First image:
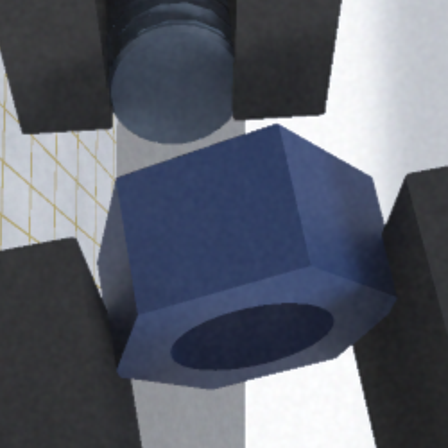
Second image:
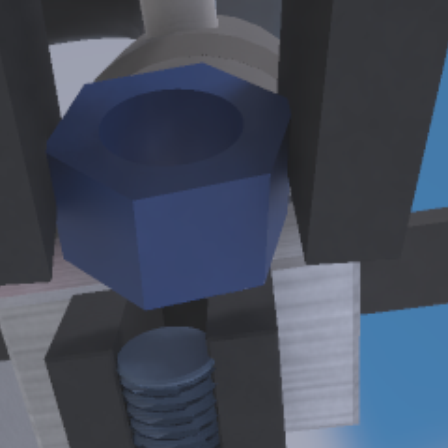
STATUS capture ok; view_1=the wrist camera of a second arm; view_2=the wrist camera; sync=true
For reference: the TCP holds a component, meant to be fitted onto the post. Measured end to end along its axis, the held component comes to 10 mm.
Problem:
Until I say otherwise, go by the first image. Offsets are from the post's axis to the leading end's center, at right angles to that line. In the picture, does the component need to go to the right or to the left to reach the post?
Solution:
It needs to go to the left.
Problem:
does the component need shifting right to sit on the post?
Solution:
no
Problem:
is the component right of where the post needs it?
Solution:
yes
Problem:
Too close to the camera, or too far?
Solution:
Too far.
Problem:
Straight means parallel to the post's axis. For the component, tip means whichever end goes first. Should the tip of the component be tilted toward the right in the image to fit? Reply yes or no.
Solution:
yes
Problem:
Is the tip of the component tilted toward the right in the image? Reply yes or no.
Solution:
no
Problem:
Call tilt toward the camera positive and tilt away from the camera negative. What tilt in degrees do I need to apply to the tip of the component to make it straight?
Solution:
-10.2°
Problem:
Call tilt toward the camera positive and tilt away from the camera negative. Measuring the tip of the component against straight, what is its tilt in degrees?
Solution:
+10.2°
